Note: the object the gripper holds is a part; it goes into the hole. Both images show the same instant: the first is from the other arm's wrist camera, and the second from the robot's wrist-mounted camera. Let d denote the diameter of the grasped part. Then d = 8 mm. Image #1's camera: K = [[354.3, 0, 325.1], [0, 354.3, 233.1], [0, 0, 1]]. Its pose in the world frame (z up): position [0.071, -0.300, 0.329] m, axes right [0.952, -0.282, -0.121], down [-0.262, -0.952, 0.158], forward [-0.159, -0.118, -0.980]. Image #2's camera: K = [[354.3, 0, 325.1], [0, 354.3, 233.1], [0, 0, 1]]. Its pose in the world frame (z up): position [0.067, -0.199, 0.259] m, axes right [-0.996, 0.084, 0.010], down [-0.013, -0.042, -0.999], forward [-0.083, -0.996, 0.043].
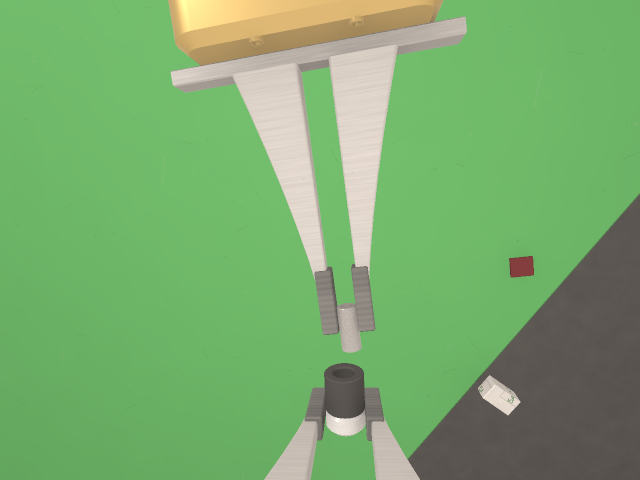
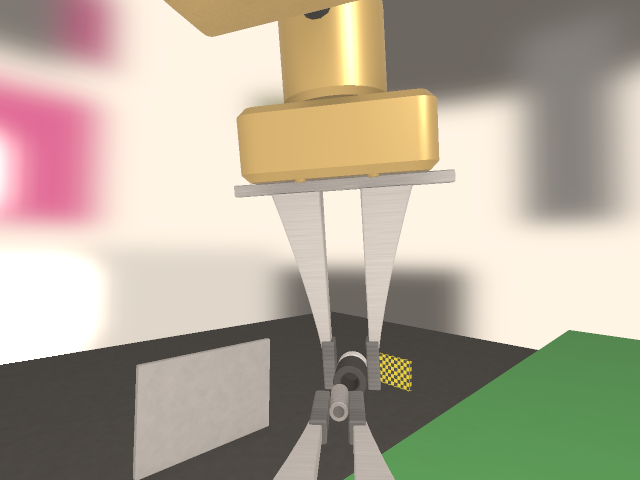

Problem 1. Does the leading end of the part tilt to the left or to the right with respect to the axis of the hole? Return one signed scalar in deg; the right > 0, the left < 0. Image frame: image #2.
-5
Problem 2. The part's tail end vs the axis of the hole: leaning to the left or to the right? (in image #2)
Right
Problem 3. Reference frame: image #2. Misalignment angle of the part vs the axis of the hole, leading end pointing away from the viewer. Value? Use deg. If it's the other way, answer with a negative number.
2
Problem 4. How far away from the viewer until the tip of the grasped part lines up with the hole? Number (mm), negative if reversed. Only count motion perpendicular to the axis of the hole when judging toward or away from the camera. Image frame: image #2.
-1.1
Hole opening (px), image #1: [343, 371]
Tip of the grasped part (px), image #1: [351, 348]
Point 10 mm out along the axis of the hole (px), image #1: [343, 348]
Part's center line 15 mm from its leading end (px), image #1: [347, 313]
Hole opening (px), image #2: [349, 383]
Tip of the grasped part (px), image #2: [339, 392]
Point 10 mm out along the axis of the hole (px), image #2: [347, 392]
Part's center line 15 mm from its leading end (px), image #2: [338, 408]
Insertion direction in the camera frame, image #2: [0.15, -0.01, 0.99]
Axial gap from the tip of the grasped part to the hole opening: 10.2 mm
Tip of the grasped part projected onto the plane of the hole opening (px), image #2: [342, 383]
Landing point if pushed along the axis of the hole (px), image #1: [352, 371]
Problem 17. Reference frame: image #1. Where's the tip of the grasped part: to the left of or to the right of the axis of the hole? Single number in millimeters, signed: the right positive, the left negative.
3.7
